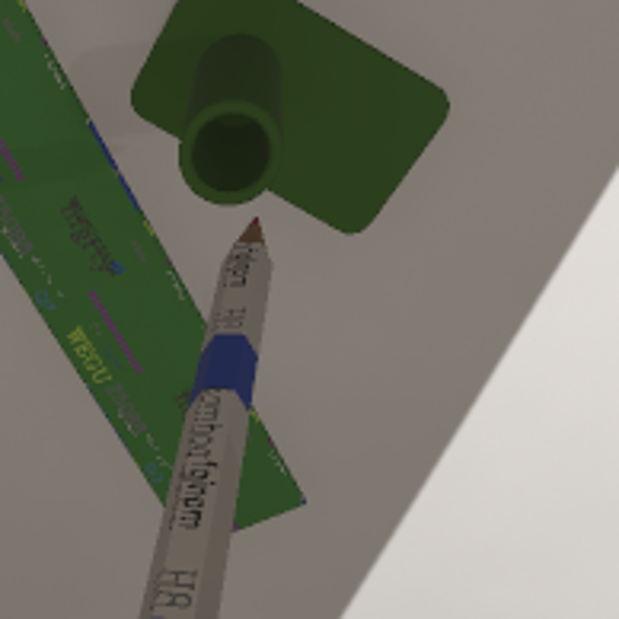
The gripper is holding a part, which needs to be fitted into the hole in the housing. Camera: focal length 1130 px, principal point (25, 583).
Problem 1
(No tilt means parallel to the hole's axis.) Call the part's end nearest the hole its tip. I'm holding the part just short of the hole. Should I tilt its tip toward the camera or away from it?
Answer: Away from the camera.
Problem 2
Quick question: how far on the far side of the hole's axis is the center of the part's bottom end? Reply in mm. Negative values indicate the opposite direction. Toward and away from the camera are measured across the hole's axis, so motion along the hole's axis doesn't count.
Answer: 10.1
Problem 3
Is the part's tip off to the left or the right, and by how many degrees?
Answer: The right, 3°
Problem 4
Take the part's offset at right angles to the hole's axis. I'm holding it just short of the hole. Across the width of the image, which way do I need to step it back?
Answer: To the left.
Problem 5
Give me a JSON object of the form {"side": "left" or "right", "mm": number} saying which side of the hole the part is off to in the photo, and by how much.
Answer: {"side": "right", "mm": 4.8}
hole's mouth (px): (230, 155)
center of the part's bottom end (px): (255, 219)
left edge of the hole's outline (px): (191, 155)
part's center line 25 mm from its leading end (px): (243, 284)
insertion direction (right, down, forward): [0.17, -0.61, 0.77]
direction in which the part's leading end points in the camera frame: [0.23, -0.63, 0.74]
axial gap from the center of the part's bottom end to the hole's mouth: 1.2 mm
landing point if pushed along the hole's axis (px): (256, 216)
